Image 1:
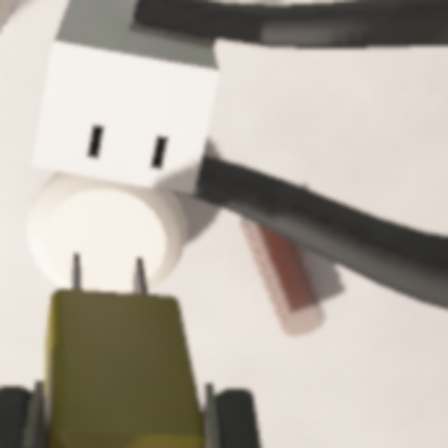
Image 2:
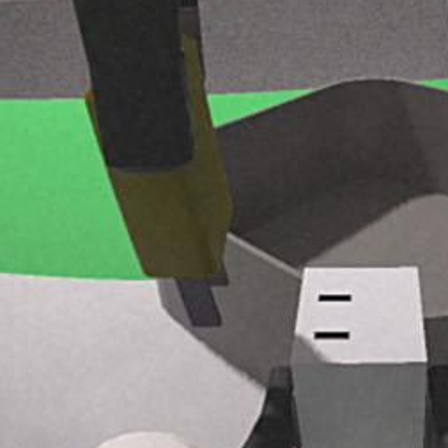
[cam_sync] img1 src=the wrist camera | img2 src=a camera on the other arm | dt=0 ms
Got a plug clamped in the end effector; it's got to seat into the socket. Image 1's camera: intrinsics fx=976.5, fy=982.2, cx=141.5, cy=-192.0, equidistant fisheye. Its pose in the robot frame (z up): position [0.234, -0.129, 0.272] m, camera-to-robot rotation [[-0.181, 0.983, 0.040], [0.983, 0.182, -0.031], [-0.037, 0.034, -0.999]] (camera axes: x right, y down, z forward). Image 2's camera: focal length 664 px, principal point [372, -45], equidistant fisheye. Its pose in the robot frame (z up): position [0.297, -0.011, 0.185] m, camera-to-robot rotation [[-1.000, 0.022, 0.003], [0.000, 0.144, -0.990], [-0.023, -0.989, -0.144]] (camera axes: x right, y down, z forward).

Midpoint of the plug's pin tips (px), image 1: [106, 266]
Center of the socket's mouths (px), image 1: [127, 147]
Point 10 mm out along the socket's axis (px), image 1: [126, 166]
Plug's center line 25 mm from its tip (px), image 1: [113, 341]
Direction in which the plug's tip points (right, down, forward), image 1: [-0.08, -0.13, 0.99]
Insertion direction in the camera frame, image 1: [0.01, -0.04, 1.00]
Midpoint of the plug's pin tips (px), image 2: [211, 305]
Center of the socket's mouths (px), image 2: [333, 316]
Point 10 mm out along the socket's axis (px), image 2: [331, 281]
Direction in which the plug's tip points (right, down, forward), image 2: [0.10, 0.96, 0.28]
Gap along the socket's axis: 2.4 mm
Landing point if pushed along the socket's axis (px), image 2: [213, 313]
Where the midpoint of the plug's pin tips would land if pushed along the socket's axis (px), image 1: [106, 260]

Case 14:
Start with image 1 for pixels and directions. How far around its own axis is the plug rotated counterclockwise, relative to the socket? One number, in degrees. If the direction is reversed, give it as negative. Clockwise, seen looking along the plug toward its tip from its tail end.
3

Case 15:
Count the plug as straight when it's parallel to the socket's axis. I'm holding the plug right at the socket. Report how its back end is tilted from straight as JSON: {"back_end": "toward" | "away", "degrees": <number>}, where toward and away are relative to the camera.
{"back_end": "away", "degrees": 5}

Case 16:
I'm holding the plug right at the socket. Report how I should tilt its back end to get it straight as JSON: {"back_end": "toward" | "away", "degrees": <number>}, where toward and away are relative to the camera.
{"back_end": "toward", "degrees": 5}

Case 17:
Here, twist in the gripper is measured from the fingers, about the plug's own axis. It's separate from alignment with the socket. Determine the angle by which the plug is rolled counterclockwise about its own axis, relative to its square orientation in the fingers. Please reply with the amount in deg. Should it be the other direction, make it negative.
-8

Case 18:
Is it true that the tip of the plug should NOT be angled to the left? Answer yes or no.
yes

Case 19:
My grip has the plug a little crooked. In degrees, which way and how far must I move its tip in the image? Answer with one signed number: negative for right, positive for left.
-6°

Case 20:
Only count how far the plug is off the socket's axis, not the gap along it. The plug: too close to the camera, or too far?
Too far

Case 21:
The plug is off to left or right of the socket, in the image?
Left

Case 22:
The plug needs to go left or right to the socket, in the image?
Right

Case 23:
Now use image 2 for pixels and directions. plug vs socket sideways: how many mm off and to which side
25.6 mm, left

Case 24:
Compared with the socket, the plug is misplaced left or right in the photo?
Left
